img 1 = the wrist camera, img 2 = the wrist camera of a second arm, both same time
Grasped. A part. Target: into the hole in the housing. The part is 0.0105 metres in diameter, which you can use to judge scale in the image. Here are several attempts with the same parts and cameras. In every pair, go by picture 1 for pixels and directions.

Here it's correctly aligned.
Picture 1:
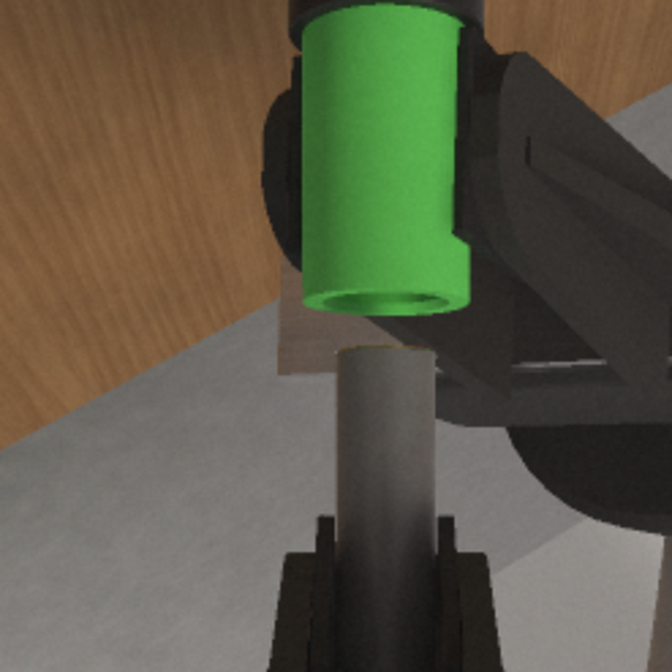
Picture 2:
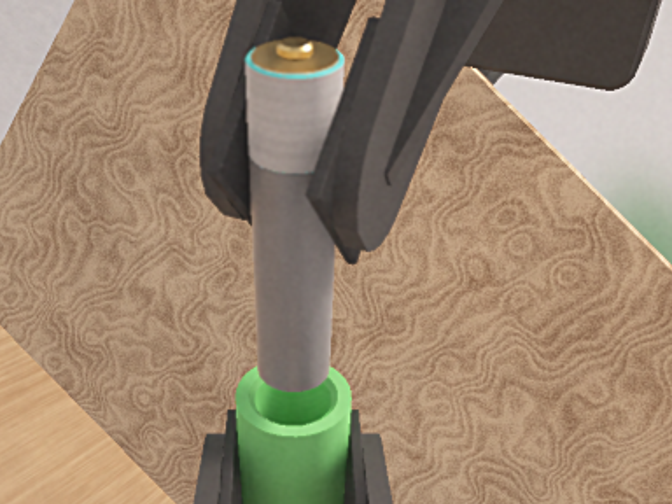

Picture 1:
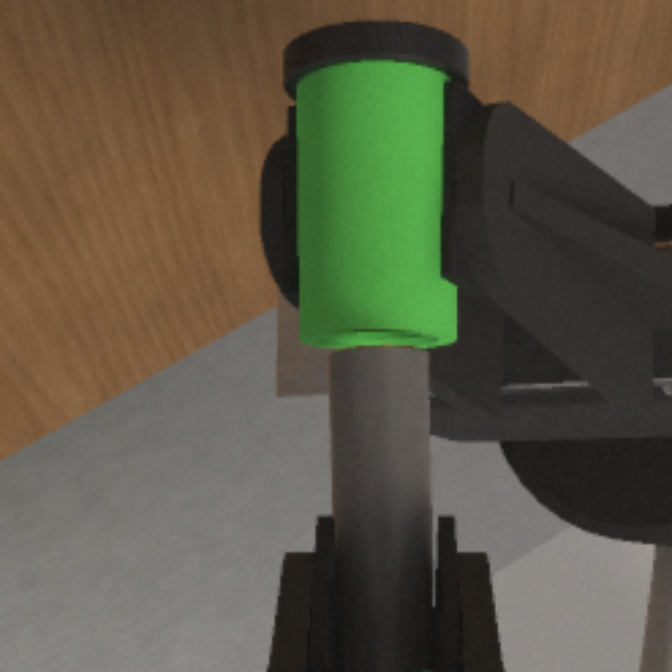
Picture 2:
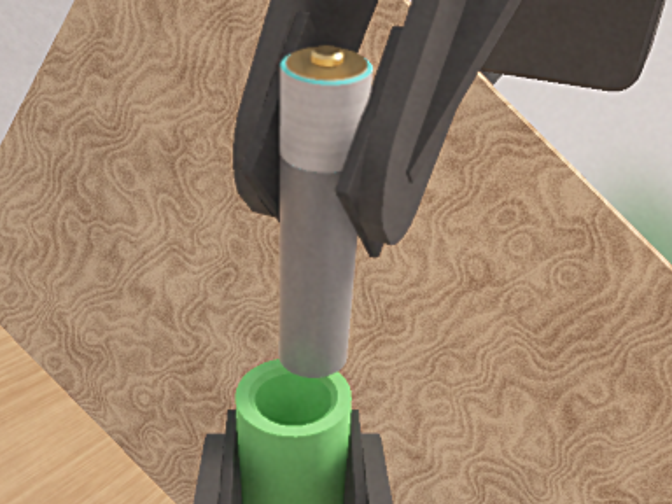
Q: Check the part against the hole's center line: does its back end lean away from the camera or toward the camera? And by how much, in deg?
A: 0°
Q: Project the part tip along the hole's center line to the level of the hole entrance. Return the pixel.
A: [377, 331]
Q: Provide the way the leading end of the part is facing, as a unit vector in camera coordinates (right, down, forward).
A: [-0.03, -1.00, -0.03]

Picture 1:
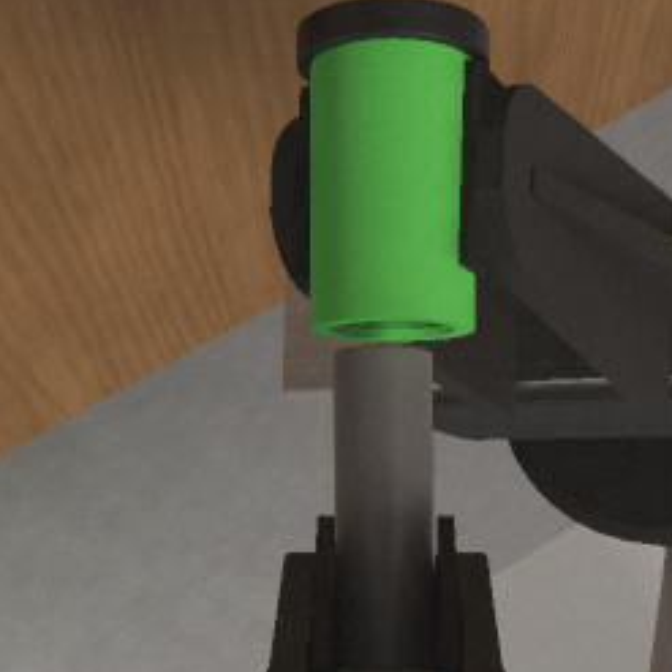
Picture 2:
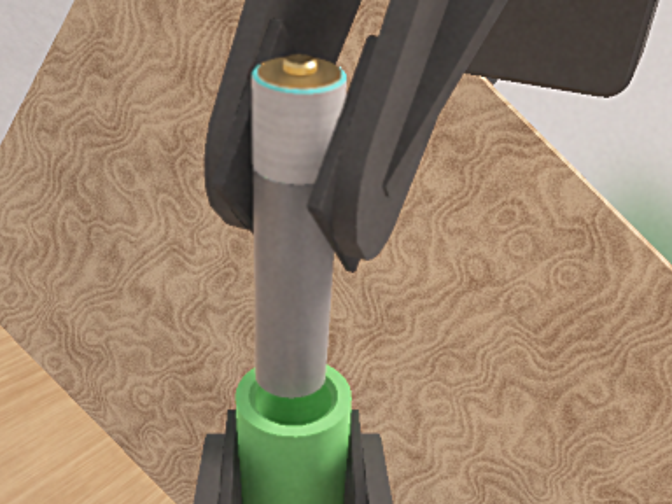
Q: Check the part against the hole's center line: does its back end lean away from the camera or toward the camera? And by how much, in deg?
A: toward, 2°
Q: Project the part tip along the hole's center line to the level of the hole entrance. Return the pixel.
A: [382, 328]
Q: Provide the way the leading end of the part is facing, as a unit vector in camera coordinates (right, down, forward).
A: [-0.01, -1.00, 0.00]

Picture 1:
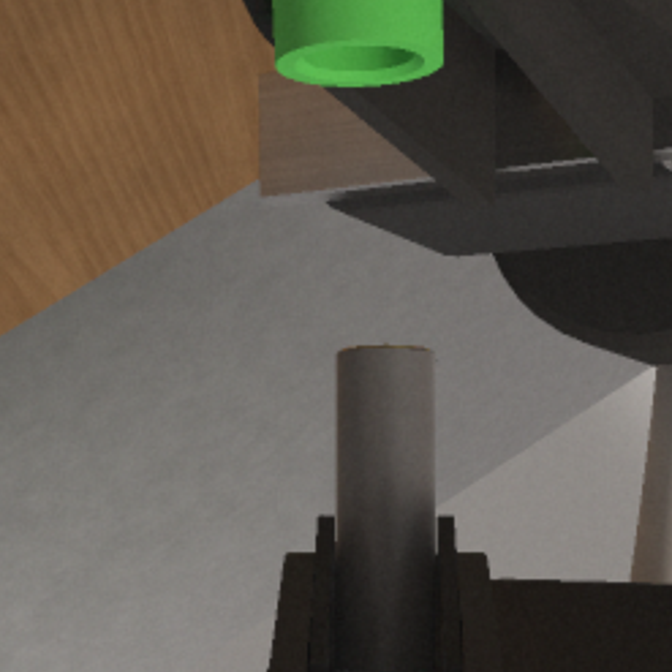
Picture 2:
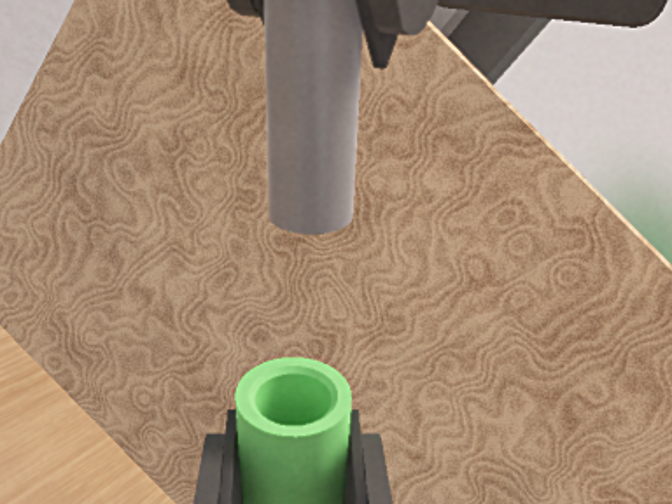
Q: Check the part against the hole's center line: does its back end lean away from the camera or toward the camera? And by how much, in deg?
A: toward, 5°
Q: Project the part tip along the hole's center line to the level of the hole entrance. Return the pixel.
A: [375, 60]
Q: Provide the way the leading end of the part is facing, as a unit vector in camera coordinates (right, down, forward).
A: [0.00, -1.00, -0.03]

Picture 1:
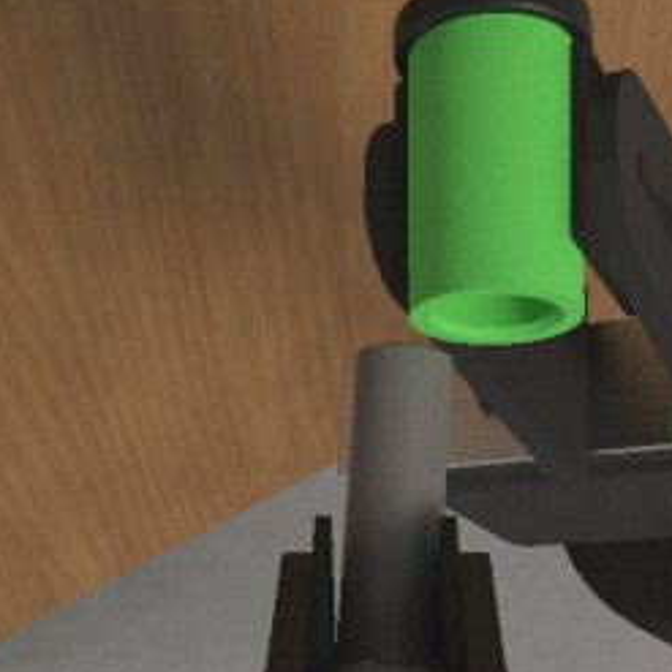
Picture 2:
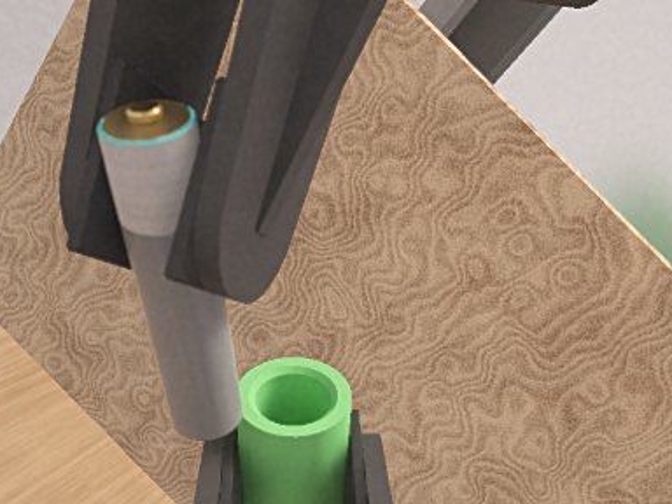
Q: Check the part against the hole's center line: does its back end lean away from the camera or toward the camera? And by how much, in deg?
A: away, 2°
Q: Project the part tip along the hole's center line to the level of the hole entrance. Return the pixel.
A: [404, 348]
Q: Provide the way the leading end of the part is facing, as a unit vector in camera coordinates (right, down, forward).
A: [0.06, -0.99, 0.11]

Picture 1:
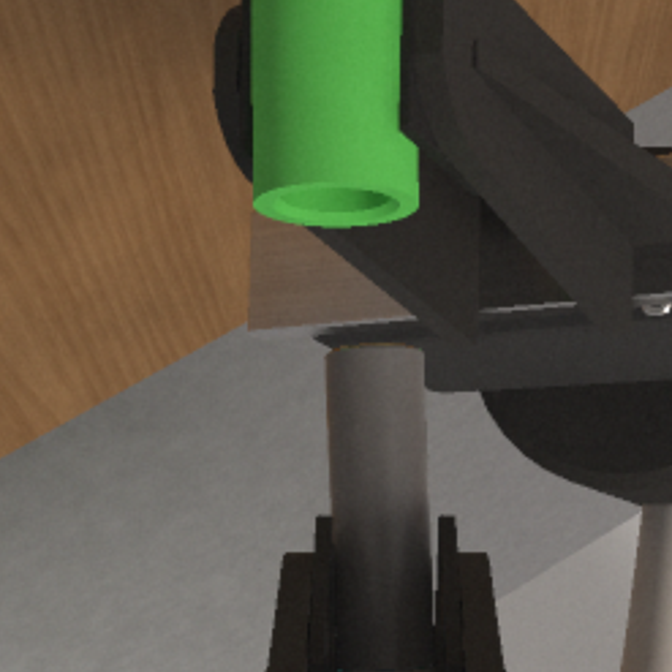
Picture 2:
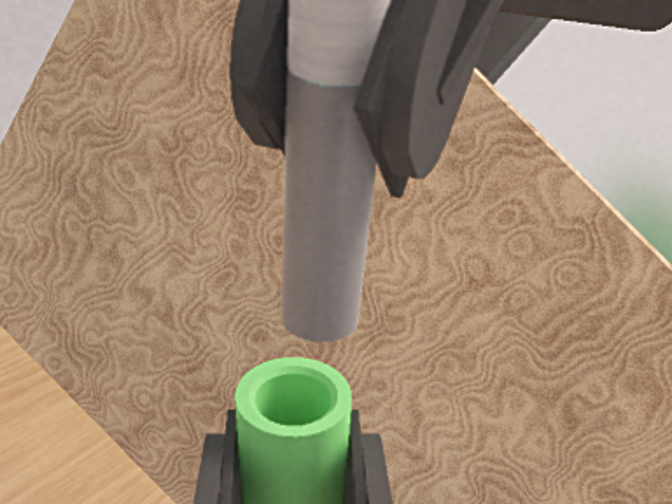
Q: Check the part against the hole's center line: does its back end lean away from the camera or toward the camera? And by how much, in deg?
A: toward, 1°
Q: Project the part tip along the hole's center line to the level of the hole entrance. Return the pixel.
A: [372, 205]
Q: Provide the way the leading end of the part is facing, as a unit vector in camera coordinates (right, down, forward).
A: [-0.04, -1.00, 0.01]
